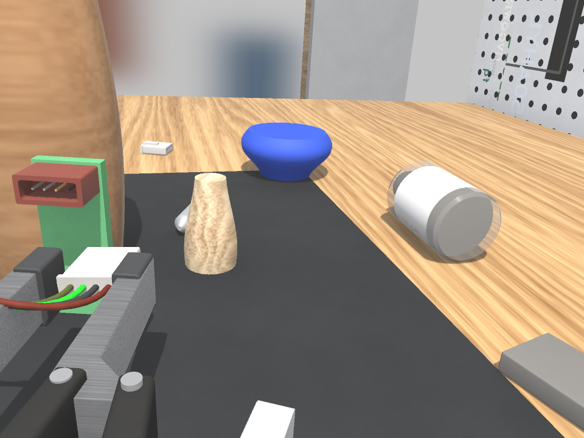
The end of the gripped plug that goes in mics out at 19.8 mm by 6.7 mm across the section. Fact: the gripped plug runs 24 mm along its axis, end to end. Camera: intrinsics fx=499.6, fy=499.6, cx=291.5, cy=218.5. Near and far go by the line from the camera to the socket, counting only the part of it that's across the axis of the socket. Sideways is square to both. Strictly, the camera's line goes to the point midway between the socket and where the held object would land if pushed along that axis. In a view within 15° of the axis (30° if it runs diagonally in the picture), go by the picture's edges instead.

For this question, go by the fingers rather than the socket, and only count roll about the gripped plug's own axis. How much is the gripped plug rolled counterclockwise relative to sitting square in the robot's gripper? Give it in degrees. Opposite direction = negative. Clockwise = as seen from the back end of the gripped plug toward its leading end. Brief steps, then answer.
Across its leading end, its midline runs from (88, 254) to (141, 254)
Square in the fingers, that would run from (88, 253) to (141, 256)
So it's rolled about 4° counterclockwise
Answer: +4
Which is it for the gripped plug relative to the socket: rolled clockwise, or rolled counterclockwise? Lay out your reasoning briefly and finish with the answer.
Across its leading end, its midline runs from (88, 254) to (141, 254)
Matched to the socket, that would run from (88, 253) to (141, 256)
So it's rolled about 4° counterclockwise
Answer: Counterclockwise
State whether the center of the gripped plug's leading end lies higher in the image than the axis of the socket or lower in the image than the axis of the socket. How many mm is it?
Lower, 32.1 mm
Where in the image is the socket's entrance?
(47, 191)
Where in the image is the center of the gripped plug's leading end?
(114, 254)
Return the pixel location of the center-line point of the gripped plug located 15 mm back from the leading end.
(99, 274)
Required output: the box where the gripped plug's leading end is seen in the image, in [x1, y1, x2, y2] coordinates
[86, 246, 142, 262]
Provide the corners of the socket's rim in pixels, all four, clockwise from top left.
(17, 179), (75, 183), (77, 202), (20, 199)
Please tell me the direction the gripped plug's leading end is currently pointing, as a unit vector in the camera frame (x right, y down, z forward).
[0.02, -0.38, 0.92]
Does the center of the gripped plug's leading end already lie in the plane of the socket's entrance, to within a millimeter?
Yes
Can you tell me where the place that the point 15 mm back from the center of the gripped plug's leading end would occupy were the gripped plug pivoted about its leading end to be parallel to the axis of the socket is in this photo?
(99, 274)
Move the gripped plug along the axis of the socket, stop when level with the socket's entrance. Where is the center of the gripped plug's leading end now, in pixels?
(114, 254)
